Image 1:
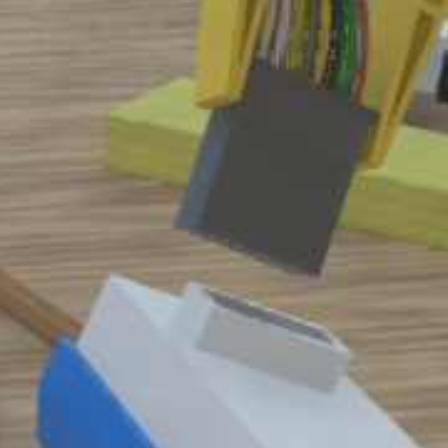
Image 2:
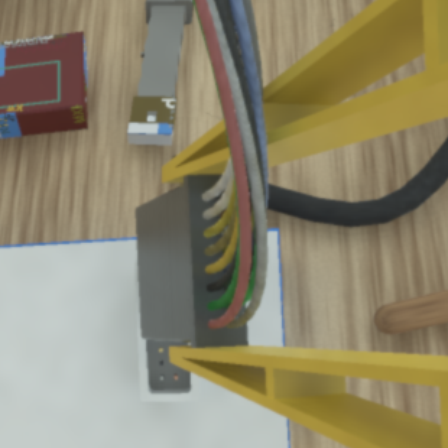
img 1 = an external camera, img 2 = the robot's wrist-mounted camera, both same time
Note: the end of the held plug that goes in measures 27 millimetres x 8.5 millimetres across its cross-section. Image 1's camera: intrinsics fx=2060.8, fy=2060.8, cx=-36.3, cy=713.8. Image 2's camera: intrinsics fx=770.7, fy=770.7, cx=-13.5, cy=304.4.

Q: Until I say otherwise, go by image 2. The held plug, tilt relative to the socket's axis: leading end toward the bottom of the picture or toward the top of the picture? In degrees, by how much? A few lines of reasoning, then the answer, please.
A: Leading end at [157, 272]
20 mm back along its center line: [195, 264]
If it were straight, that would be at [156, 263]
The difference has a component of 1.8 px toward the bottom of the picture
At about 5.62 px/mm, that's 1.8 / 5.62 = 0.3 mm
Its tail end leans asin(0.3 / 20) = 1° that way, so its leading end points toward the top of the picture
Answer: Up, 1 degree
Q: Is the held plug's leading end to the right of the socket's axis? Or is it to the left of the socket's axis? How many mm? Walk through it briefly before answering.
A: Leading end at [157, 272], socket at [166, 329]
Gap along the axis ≈ 9.6 mm
Pushed straight in, it lands at [158, 275]
Its miss has a component of 8.0 px to the left
Scale that way ≈ 4.78 px/mm
Offset = 8.0 / 4.78 = 1.7 mm
Answer: Left, 1.7 mm
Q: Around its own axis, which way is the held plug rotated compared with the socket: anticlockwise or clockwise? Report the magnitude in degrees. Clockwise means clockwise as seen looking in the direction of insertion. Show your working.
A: Across its leading end, its midline runs from [154, 205] to [160, 338]
Matched to the socket, that would run from [155, 205] to [160, 338]
So it's rolled about 0°
Answer: 0 degrees
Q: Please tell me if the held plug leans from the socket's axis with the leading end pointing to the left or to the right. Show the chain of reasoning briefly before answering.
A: Leading end at [157, 272]
20 mm back along its center line: [195, 264]
If it were straight, that would be at [156, 263]
The difference has a component of 38.8 px to the right
At about 5.8 px/mm, that's 38.8 / 5.8 = 6.7 mm
Its tail end leans asin(6.7 / 20) = 20° that way, so its leading end points to the left
Answer: Left
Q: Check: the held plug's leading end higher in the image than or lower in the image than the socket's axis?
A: Higher
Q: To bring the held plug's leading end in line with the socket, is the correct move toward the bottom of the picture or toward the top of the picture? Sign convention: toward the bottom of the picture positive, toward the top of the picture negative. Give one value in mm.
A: 11.5
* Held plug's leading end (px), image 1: [246, 252]
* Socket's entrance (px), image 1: [271, 318]
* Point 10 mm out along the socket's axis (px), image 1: [297, 267]
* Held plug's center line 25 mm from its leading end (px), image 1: [293, 112]
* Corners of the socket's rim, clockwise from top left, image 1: [199, 286], [322, 329], [342, 349], [218, 306]
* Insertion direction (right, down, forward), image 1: [-0.40, 0.81, 0.42]
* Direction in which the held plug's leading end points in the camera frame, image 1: [-0.31, 0.94, 0.12]
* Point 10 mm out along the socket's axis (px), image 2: [166, 328]
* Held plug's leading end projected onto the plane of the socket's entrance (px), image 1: [221, 302]
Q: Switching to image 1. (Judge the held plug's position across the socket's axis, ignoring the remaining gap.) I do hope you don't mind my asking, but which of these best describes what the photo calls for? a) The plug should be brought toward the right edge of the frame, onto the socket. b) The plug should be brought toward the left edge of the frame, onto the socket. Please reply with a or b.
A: a
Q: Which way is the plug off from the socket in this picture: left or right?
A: left
